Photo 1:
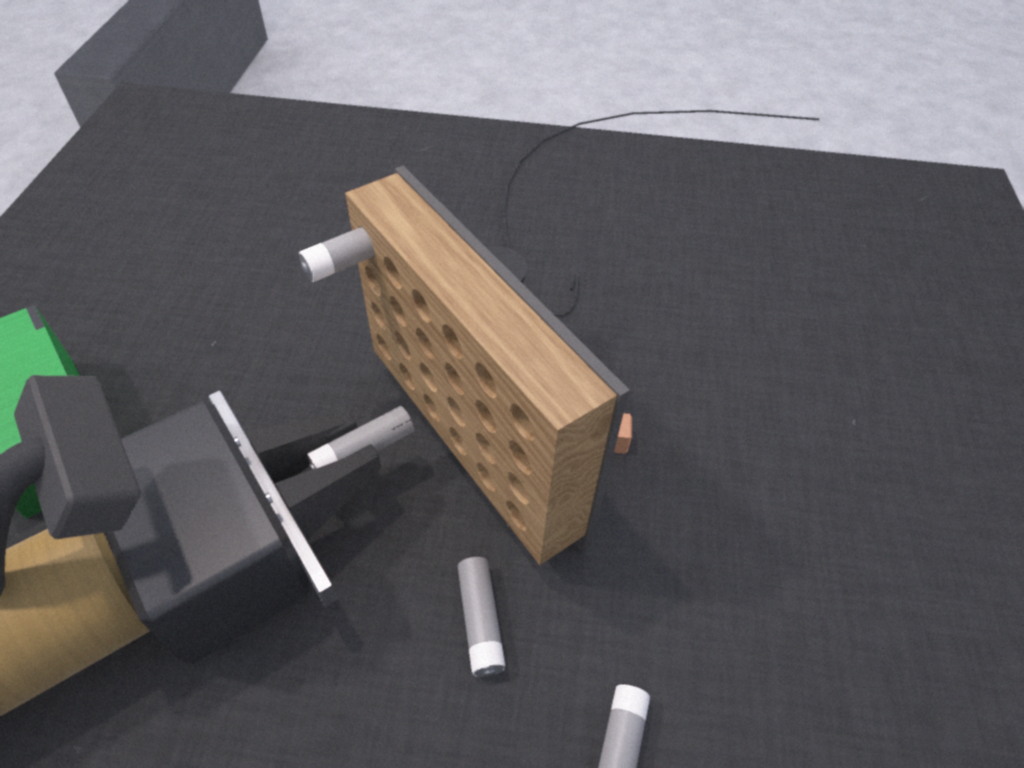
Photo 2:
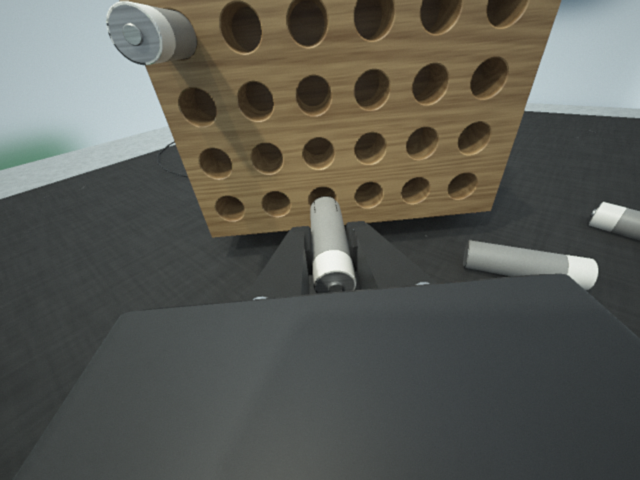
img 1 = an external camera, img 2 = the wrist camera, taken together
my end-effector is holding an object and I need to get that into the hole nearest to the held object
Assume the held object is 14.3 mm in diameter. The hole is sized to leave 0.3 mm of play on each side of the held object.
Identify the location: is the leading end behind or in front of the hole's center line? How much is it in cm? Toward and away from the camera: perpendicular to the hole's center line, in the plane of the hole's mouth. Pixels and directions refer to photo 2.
0.21 cm in front
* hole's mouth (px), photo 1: [431, 407]
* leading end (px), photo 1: [407, 418]
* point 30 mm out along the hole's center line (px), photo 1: [378, 435]
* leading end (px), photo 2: [325, 209]
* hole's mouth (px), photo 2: [322, 200]
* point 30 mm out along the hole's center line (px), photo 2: [326, 232]
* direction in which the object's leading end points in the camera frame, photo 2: [-0.05, -0.59, 0.80]
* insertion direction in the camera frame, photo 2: [-0.05, -0.59, 0.80]
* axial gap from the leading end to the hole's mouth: 1.40 cm
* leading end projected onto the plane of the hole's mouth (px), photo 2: [323, 196]
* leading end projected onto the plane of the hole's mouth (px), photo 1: [431, 405]
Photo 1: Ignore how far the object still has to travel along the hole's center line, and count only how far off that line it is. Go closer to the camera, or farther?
Farther.
